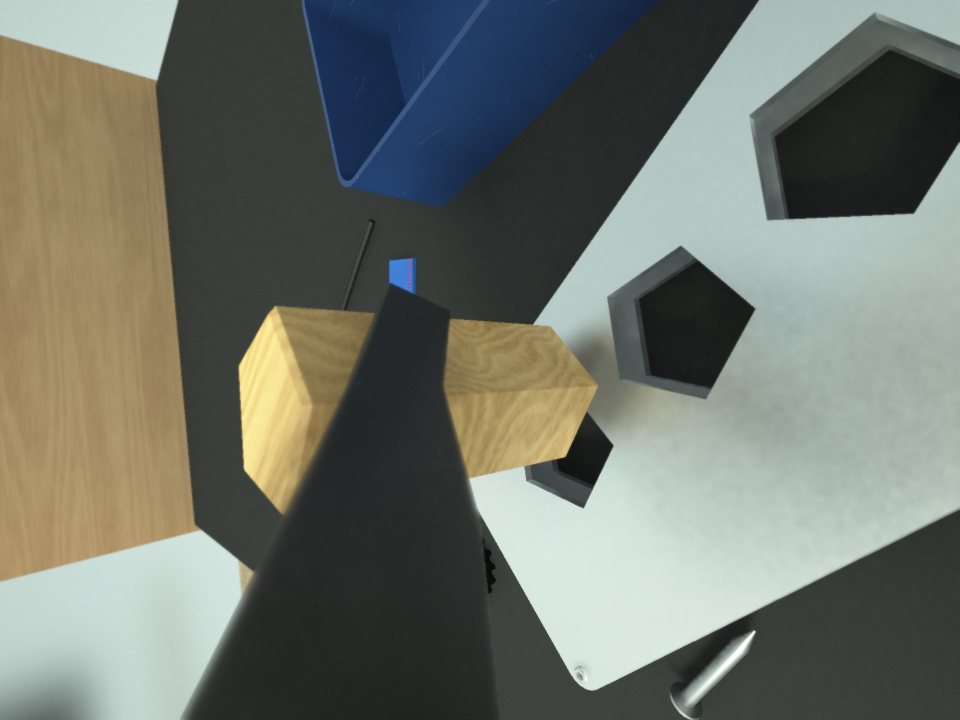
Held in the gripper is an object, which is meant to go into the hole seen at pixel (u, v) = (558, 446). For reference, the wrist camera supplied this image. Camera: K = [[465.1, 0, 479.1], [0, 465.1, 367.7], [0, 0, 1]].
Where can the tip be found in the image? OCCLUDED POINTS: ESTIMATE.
(544, 392)
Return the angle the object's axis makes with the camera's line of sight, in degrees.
40
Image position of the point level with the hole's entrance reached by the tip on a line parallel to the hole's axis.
(567, 389)
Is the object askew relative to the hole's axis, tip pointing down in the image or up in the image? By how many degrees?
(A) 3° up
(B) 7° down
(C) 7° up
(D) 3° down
D
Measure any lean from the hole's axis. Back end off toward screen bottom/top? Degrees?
Toward screen top, 3°
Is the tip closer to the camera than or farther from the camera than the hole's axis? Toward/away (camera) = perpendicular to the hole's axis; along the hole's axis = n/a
Closer
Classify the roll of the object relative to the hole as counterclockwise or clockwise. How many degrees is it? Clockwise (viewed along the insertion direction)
0°
